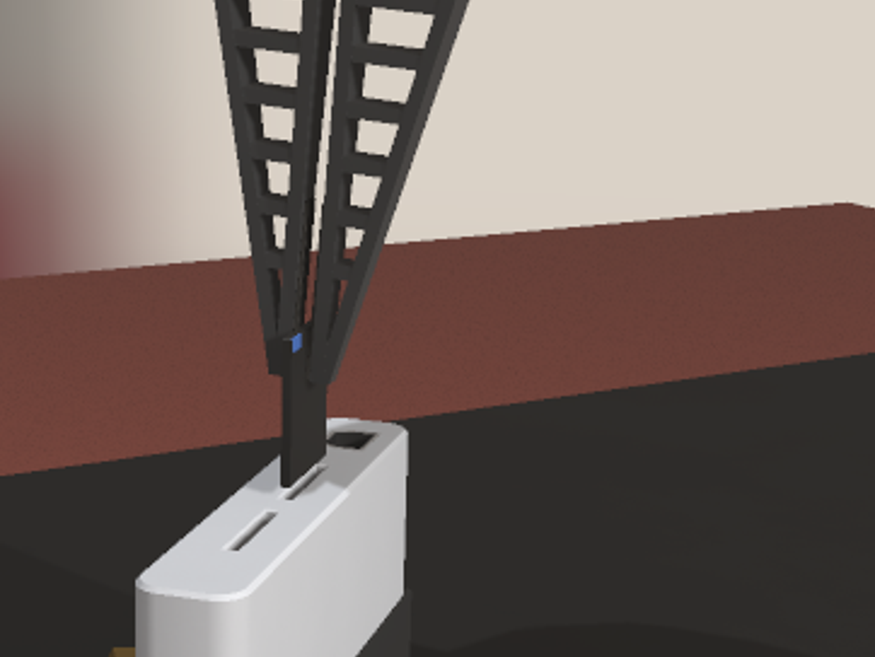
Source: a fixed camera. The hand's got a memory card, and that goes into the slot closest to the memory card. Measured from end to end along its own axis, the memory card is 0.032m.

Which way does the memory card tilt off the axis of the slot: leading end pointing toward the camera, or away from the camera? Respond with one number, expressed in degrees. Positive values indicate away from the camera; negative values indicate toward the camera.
0

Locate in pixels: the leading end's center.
(303, 471)

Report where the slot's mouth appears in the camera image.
(304, 481)

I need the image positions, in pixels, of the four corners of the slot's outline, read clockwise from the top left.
(279, 497), (316, 464), (327, 465), (291, 499)

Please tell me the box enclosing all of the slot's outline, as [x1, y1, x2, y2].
[279, 464, 327, 499]

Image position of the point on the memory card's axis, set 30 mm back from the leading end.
(305, 335)

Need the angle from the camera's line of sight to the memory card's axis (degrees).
72°

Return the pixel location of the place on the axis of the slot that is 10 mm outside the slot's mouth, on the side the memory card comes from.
(304, 436)

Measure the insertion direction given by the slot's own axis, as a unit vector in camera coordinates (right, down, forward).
[-0.02, 0.97, 0.25]

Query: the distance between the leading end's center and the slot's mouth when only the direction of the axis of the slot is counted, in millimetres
2.2 mm

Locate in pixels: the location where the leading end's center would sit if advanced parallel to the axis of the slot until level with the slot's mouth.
(303, 481)

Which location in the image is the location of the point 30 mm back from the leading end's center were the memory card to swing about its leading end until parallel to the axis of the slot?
(305, 335)
